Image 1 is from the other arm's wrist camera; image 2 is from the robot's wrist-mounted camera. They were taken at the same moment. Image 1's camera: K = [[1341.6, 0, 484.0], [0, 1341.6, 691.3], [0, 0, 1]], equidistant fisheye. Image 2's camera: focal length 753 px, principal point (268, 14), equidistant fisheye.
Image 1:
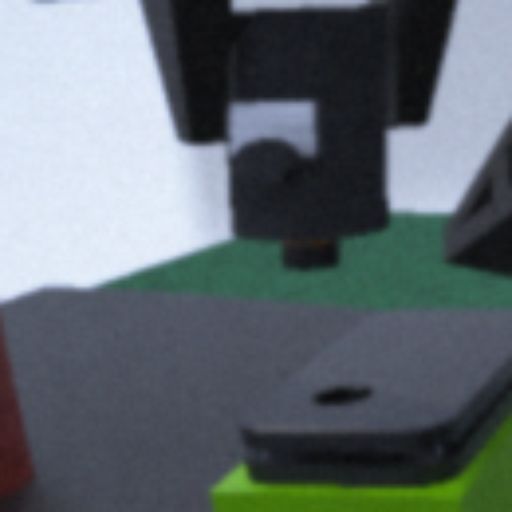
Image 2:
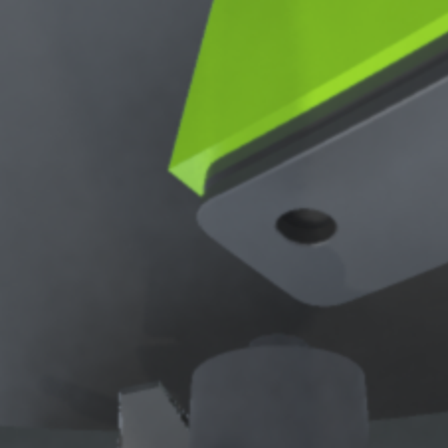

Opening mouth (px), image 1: (342, 395)
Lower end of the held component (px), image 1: (311, 265)
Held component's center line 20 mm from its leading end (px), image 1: (307, 151)
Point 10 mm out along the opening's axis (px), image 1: (335, 342)
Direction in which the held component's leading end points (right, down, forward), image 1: [0.00, 0.87, 0.49]
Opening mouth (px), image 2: (306, 228)
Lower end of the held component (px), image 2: (278, 347)
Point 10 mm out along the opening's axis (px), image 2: (302, 272)
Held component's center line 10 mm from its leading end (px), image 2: (278, 402)
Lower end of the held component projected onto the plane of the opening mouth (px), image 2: (289, 229)
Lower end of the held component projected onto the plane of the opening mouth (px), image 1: (329, 400)
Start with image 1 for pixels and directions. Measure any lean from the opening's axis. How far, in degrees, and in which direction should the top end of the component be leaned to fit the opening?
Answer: 6° to the left
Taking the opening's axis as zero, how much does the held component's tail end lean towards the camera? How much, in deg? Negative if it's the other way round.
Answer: -1
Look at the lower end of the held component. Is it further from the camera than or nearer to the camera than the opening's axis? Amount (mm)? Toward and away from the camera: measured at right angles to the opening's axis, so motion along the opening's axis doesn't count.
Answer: Nearer, 2 mm
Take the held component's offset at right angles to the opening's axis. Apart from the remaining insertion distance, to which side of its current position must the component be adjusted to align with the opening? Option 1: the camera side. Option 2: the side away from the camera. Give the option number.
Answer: 2
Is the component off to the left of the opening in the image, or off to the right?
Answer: It's off to the left.
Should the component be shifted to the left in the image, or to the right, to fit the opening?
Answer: It should be shifted to the right.
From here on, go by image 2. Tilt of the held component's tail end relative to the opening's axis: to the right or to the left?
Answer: Right
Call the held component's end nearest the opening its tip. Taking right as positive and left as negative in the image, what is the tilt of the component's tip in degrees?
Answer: -5°
